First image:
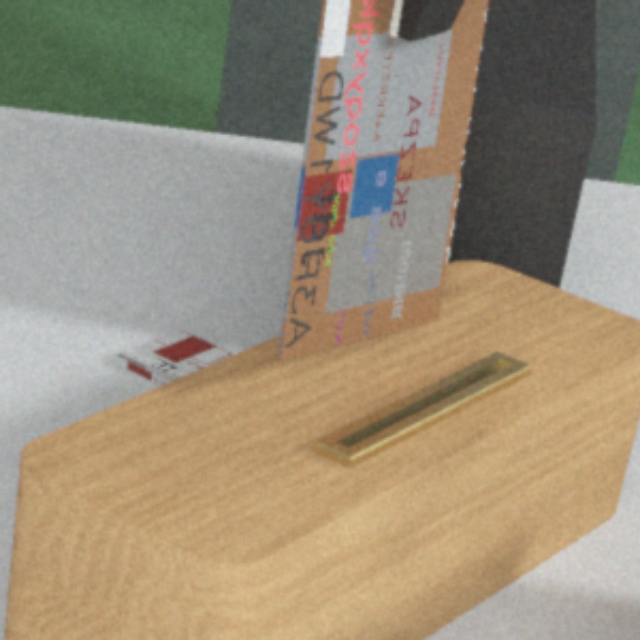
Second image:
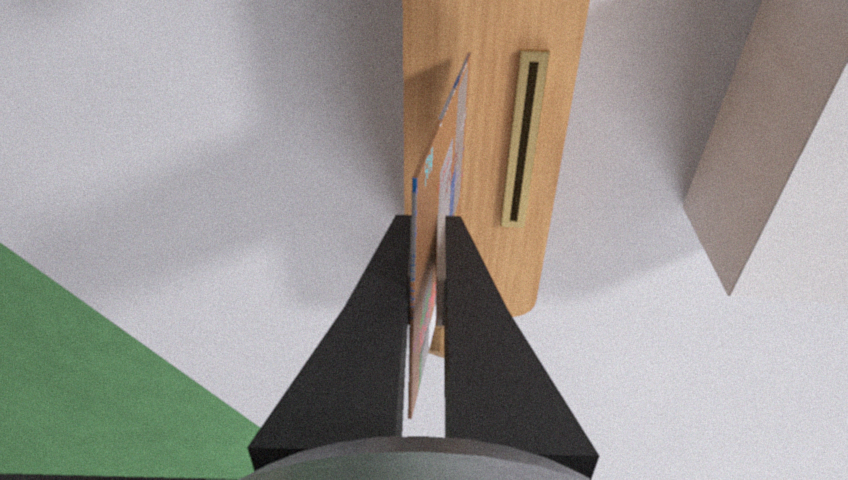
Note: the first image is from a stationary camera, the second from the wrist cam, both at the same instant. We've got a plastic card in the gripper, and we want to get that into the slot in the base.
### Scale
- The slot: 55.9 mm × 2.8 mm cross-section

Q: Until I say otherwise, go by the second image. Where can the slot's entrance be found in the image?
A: (522, 149)

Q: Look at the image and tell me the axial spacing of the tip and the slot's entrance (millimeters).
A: 4.3 mm

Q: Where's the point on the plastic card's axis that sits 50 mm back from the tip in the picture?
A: (440, 220)

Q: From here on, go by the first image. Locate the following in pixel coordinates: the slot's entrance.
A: (428, 400)

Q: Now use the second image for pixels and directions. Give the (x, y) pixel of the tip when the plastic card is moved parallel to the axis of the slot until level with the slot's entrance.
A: (463, 136)

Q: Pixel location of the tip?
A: (463, 142)

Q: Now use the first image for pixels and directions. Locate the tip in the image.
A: (361, 339)

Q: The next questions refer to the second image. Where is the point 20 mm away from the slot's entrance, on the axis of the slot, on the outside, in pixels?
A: (527, 182)

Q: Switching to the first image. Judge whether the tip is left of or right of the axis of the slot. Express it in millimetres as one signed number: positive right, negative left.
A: -14.3

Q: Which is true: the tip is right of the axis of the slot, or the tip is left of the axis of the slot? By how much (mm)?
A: Left, 14.3 mm

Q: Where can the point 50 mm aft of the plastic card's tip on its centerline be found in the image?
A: (399, 74)

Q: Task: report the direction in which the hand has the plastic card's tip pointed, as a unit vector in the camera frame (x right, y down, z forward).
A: [-0.10, 0.93, 0.34]

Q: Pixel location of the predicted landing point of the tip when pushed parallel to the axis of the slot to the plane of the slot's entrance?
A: (358, 360)

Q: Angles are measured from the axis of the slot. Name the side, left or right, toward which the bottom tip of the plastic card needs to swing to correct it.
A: left

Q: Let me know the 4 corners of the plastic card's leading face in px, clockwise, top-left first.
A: (281, 359), (431, 320), (434, 321), (285, 361)

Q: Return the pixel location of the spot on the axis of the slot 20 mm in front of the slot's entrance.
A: (448, 301)

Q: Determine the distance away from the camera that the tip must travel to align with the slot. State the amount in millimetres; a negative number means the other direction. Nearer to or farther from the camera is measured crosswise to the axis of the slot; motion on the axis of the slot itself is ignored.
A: -12.4

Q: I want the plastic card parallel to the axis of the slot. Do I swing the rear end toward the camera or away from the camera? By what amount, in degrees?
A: Toward, 9°

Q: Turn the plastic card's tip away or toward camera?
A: away

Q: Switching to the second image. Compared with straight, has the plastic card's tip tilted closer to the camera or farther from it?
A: Farther from the camera.

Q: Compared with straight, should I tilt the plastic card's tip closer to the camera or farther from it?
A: Closer to the camera.
